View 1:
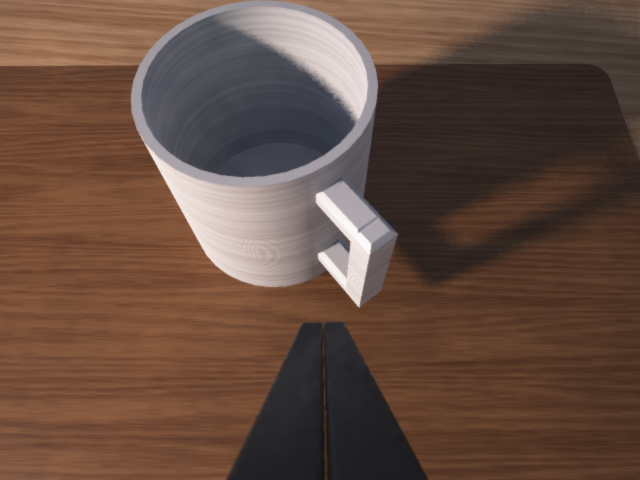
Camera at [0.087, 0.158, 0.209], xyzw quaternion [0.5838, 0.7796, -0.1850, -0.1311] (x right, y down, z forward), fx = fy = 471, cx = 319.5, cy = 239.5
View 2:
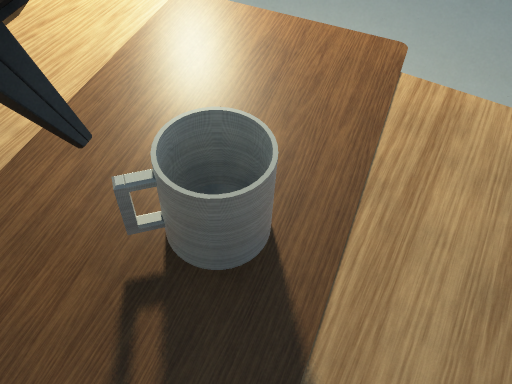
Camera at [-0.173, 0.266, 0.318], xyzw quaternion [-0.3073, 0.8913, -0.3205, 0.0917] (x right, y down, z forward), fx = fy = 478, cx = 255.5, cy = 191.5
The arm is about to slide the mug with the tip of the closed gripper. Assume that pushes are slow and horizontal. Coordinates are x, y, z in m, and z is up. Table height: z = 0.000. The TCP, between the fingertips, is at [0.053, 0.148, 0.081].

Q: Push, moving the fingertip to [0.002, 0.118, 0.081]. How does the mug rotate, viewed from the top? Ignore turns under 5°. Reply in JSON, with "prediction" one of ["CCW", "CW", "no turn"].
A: {"prediction": "no turn"}

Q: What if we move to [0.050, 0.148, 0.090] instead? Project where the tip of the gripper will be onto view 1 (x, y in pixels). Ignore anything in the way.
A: [329, 308]

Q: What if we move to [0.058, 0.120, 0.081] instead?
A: [224, 318]

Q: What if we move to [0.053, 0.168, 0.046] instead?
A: [381, 374]

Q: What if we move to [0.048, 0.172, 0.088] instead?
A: [419, 328]
